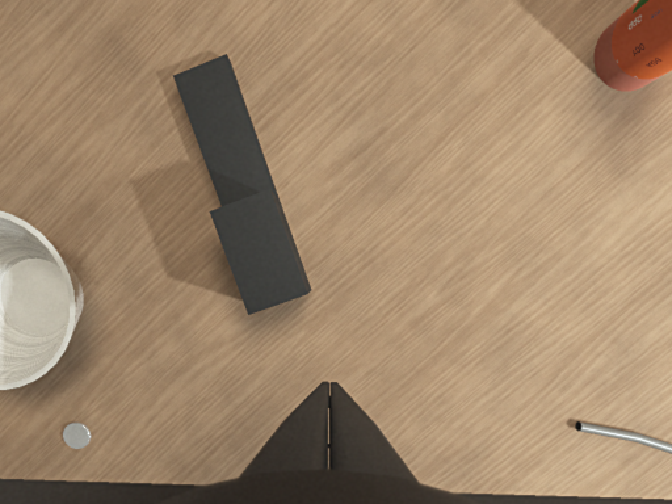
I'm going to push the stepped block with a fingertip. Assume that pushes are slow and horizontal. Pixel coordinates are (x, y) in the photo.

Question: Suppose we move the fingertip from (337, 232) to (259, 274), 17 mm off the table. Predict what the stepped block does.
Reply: It slides, and turns clockwise by about 25° (seen from above).
